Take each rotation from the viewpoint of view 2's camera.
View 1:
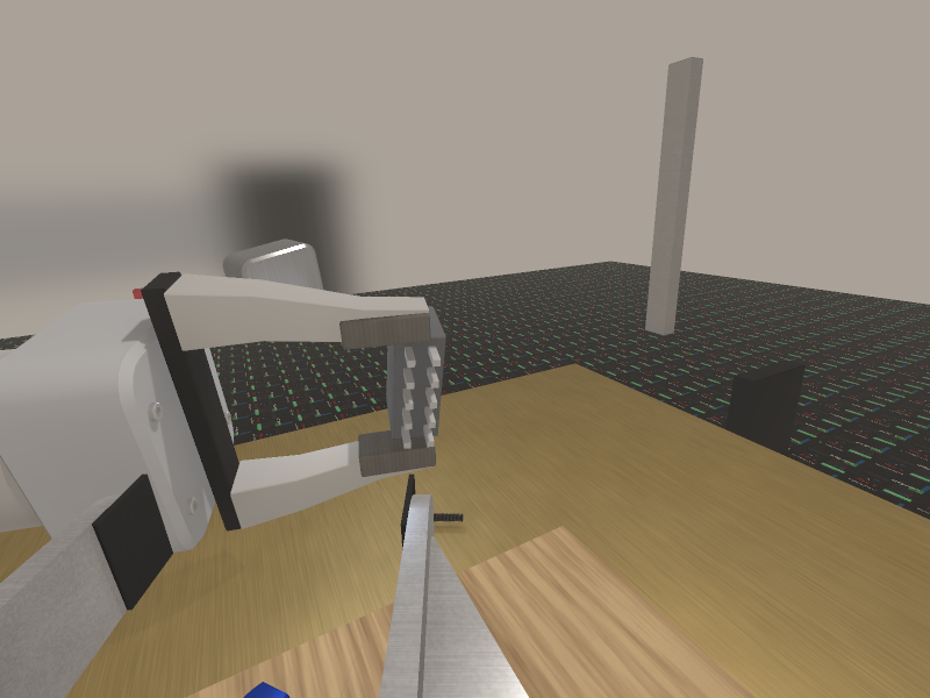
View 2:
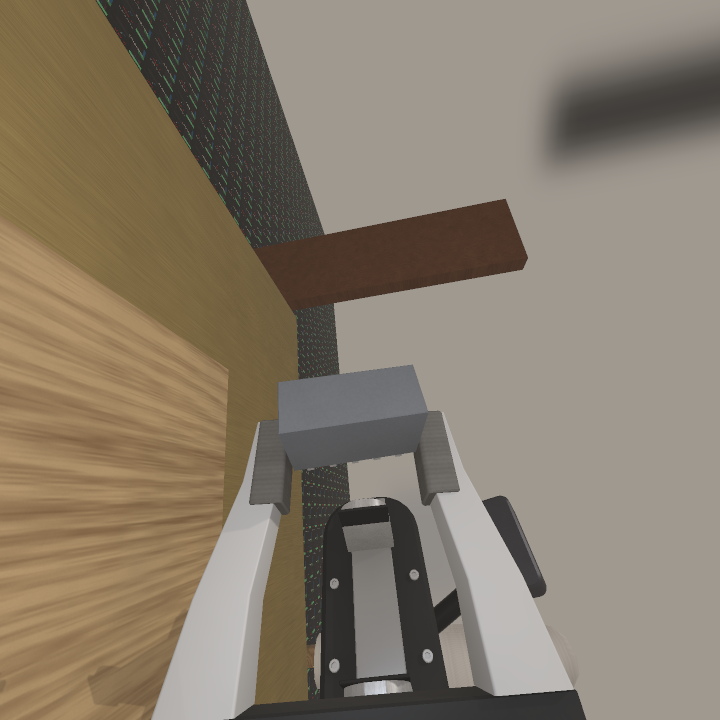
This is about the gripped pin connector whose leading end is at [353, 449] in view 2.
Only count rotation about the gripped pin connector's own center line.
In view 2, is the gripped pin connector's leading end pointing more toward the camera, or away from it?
Away

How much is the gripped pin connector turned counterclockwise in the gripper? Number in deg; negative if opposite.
+6
